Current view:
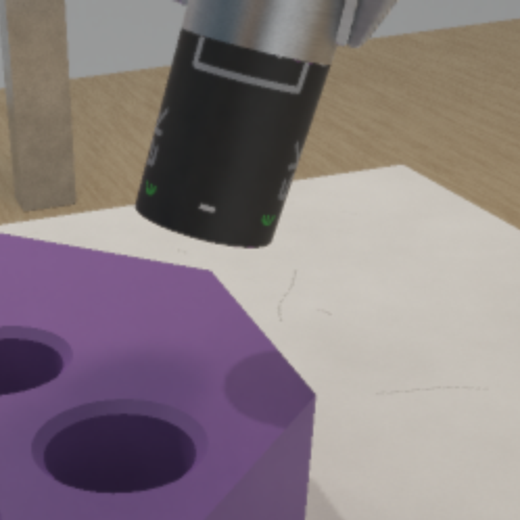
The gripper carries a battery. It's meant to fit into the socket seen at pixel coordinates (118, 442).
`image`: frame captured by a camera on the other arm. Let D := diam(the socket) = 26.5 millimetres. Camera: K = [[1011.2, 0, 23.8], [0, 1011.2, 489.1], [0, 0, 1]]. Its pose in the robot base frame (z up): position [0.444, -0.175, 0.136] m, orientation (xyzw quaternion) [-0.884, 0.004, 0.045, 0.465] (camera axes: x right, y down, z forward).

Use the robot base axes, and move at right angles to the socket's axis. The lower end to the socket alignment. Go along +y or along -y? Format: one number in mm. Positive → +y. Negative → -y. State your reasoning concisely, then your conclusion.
Move right ≈ -15.0 mm, along [1.00, -0.07, 0.00]
Move to the far side ≈ -34.3 mm, along [0.07, 1.00, 0.00]
y: -15.0 × -0.07 + -34.3 × 1.0 = -33.2 mm
Final answer: -33.2

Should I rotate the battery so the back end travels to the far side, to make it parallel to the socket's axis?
No

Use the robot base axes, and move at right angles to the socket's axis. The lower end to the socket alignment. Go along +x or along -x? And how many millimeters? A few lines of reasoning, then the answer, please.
Move right ≈ -15.0 mm, along [1.00, -0.07, 0.00]
Move to the far side ≈ -34.3 mm, along [0.07, 1.00, 0.00]
x: -15.0 × 1.0 + -34.3 × 0.07 = -17.4 mm
Final answer: -x, 17.4 mm

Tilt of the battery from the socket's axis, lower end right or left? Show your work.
Lower end at (202, 225)
30 mm back along its center line: (253, 52)
If it were straight, that would be at (205, 51)
The difference has a component of 49.9 px right
At about 6.04 px/mm, that's 49.9 / 6.04 = 8.3 mm
Its back end leans asin(8.3 / 30) = 16° that way, so its lower end points left
Final answer: Left

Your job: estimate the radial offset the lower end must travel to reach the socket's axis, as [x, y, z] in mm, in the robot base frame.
[-17.5, -33.1, 0.0]

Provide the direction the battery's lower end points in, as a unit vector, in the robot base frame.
[-0.28, -0.09, -0.95]

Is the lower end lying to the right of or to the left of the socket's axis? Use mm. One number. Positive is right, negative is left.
15.0

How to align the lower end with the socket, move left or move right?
Left

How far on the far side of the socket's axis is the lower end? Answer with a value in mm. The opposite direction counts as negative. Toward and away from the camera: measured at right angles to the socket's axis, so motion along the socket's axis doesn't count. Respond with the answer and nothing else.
34.3

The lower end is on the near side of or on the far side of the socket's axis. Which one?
Far side

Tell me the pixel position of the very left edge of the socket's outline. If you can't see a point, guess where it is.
(43, 443)

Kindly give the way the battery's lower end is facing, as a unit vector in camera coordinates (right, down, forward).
[-0.21, 0.85, 0.48]

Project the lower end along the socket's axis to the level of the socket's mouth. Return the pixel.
(200, 349)

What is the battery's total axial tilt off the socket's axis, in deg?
17°
